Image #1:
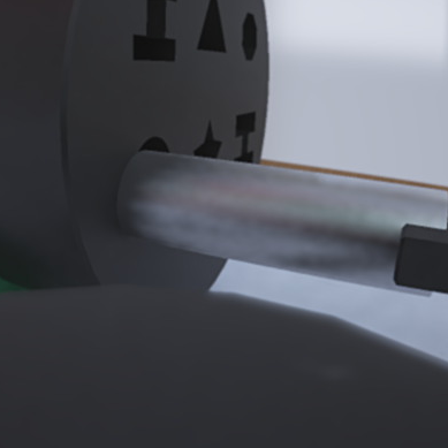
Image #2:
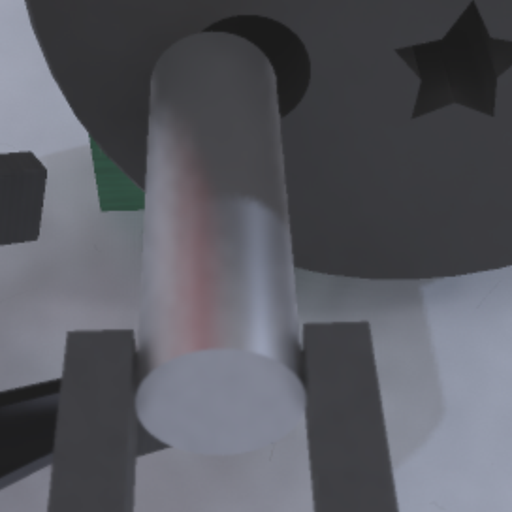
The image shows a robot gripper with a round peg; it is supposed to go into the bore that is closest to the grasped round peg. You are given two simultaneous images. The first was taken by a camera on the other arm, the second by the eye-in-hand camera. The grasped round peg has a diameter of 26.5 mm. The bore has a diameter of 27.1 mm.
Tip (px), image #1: [140, 194]
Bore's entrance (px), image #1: [151, 180]
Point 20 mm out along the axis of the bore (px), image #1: [212, 189]
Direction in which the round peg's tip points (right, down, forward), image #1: [-0.85, -0.13, 0.51]
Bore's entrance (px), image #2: [246, 74]
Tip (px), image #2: [213, 88]
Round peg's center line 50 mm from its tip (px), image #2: [217, 250]
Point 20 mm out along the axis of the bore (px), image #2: [249, 132]
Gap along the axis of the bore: 0.1 mm
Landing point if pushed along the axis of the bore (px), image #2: [213, 88]
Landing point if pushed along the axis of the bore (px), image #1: [140, 194]
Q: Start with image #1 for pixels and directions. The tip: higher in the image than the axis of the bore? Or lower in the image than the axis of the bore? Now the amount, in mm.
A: Lower, 4.9 mm
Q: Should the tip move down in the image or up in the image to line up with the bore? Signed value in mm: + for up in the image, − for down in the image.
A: +4.9
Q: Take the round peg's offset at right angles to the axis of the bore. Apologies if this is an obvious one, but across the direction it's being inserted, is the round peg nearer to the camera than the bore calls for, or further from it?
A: nearer
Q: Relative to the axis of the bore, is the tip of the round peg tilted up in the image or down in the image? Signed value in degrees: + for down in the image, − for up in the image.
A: 0
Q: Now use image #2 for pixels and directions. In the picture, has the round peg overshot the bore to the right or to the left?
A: It has overshot to the left.
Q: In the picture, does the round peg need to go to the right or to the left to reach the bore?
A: It needs to go to the right.
